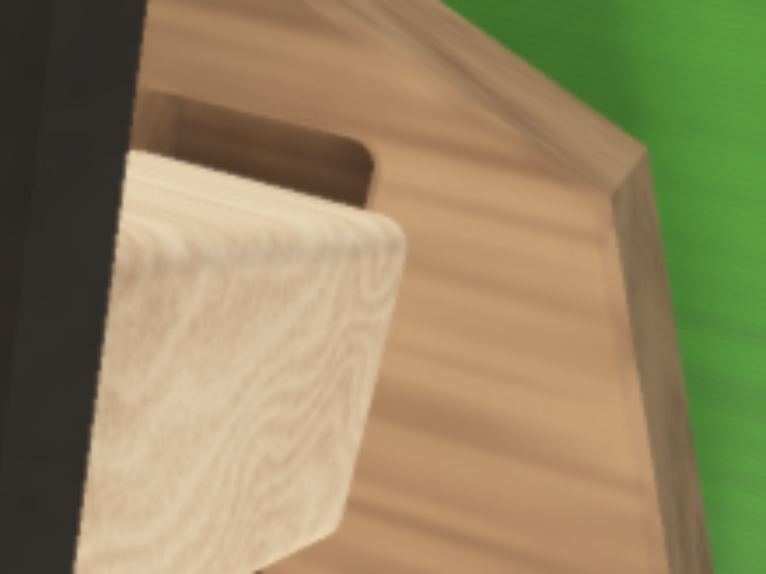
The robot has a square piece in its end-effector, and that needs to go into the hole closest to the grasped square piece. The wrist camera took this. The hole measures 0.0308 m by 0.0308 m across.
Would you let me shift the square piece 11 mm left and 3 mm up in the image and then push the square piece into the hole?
No. Swing the square piece's tail end 5.6° right and 7.7° down in the image, pivoting on its leading end. Then make that move, and push it straight in.
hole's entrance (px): (214, 246)
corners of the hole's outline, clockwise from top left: (113, 80), (377, 145), (317, 413), (65, 338)
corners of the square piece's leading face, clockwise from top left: (129, 159), (402, 233), (329, 529), (67, 437)
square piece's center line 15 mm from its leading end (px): (160, 352)
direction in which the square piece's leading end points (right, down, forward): [0.45, -0.02, 0.89]
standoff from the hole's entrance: 31 mm
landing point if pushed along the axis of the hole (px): (312, 279)
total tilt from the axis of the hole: 9.6°
